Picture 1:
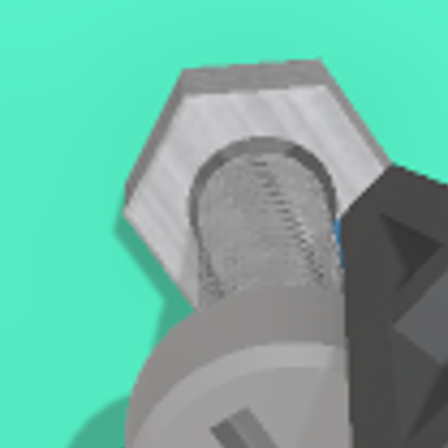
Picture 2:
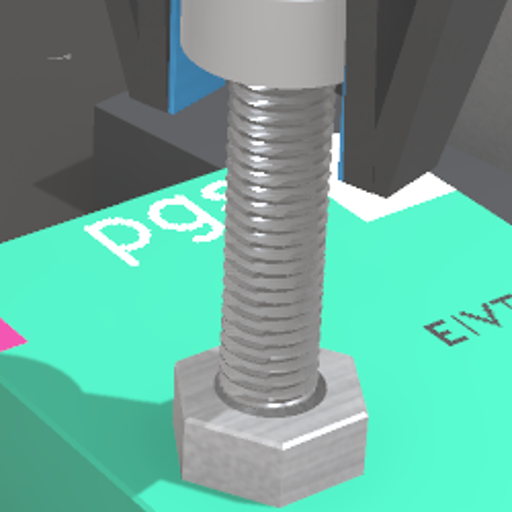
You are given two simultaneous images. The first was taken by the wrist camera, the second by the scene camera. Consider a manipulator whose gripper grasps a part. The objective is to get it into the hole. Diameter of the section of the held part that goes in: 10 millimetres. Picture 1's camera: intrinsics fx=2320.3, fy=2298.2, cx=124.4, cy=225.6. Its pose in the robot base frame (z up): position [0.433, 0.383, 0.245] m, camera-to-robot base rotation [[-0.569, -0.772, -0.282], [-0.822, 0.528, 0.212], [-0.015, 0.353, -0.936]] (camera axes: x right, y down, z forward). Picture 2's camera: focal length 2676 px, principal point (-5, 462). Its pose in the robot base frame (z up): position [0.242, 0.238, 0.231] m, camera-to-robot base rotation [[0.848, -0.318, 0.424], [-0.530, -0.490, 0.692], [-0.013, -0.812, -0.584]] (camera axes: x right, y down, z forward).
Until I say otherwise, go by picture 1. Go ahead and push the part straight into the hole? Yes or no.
Yes. It's lined up and straight, so push it straight in.
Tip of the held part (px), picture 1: (262, 210)
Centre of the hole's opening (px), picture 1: (262, 206)
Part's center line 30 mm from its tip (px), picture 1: (280, 378)
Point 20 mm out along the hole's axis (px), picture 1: (274, 309)
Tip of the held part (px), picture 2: (268, 384)
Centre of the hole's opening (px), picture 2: (270, 385)
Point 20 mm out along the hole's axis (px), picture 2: (280, 210)
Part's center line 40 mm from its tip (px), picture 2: (286, 15)
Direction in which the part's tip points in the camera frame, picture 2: [0.02, 0.81, 0.58]
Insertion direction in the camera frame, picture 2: [0.01, 0.81, 0.58]
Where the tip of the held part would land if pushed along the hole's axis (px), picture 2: (267, 385)
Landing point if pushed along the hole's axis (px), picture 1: (262, 209)
